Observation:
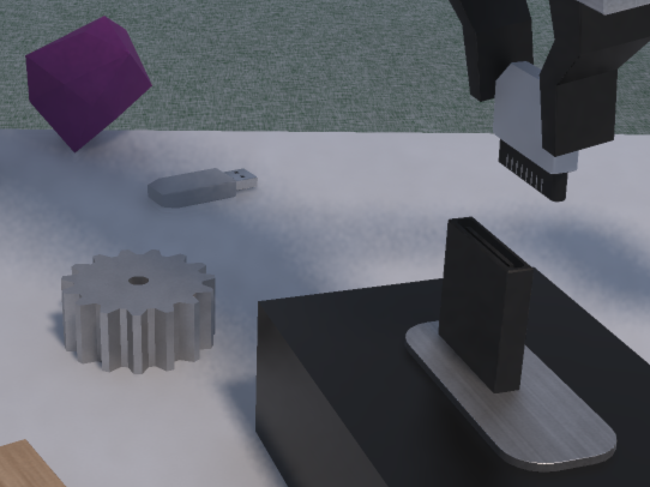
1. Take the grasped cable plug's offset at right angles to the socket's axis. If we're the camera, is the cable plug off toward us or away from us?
away from us
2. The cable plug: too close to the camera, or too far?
Too far
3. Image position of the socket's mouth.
(489, 242)
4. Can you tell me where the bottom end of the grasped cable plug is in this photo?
(530, 180)
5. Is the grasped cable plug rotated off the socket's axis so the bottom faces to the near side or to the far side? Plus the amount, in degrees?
far side, 1°
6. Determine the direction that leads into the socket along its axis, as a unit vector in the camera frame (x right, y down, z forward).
[-0.04, 0.91, 0.42]
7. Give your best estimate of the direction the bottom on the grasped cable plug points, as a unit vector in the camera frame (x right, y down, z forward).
[0.00, 0.90, 0.43]
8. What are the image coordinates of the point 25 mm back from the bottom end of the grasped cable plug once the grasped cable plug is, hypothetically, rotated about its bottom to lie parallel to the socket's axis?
(541, 83)
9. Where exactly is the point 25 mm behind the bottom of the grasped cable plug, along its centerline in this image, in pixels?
(538, 83)
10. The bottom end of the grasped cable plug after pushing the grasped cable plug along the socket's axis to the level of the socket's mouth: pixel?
(525, 226)
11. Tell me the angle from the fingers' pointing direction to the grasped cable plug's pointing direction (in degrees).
9°
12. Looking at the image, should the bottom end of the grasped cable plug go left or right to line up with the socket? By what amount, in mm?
left, 8.5 mm
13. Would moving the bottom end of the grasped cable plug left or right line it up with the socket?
left
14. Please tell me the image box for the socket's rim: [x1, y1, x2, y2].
[457, 218, 523, 267]
